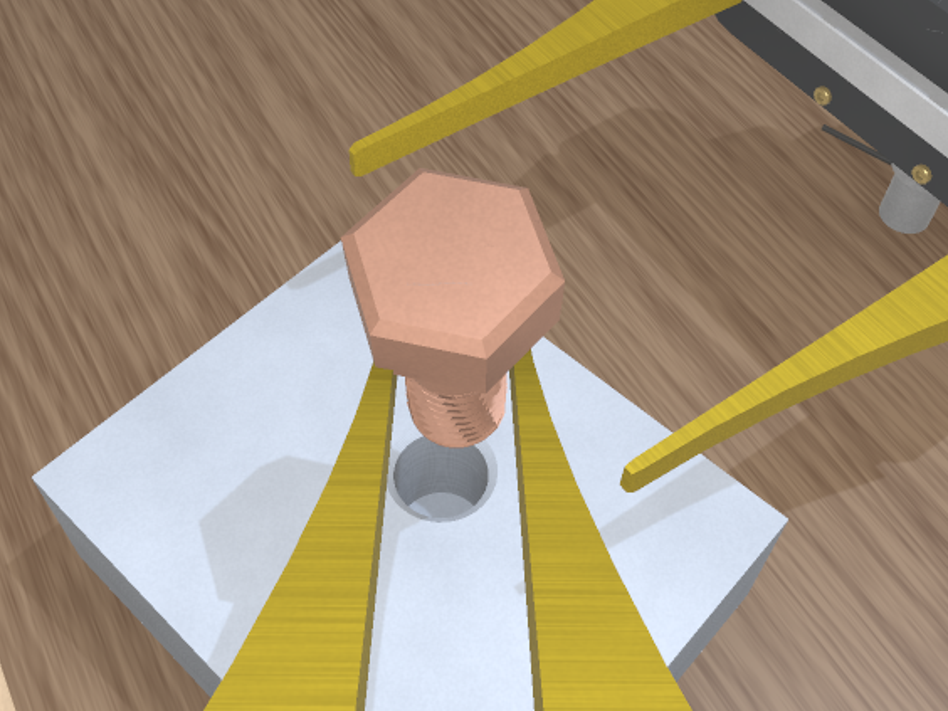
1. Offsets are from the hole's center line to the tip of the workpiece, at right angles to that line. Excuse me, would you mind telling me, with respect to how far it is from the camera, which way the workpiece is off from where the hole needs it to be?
Too near the camera
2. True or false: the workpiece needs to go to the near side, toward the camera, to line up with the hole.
False
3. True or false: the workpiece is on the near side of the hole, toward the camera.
True
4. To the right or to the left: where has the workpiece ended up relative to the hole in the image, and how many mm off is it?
To the right, 3.3 mm
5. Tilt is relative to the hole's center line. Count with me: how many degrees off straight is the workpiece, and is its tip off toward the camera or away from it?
9 degrees, away from the camera.
